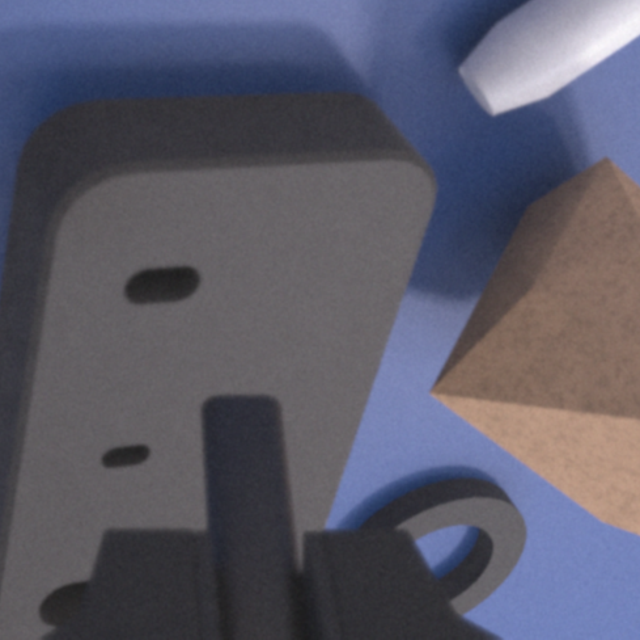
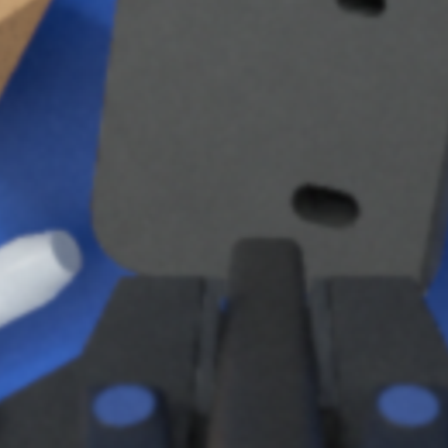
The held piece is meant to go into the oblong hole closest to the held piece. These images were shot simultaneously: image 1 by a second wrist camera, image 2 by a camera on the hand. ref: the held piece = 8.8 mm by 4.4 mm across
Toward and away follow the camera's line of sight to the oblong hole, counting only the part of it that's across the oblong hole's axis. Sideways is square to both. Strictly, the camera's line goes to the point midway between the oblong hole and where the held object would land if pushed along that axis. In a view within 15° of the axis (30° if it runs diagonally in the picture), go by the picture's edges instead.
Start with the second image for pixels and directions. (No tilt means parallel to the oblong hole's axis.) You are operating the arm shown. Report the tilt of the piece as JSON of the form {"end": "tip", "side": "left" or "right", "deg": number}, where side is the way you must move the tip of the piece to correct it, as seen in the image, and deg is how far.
{"end": "tip", "side": "right", "deg": 18}
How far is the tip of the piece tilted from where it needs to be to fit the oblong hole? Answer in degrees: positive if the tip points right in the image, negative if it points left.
-18°
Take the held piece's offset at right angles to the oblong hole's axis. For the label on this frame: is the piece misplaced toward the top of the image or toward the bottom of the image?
Bottom
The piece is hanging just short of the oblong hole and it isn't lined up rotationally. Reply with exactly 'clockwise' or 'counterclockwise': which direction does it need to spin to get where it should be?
clockwise
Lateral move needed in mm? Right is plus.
1.2 mm
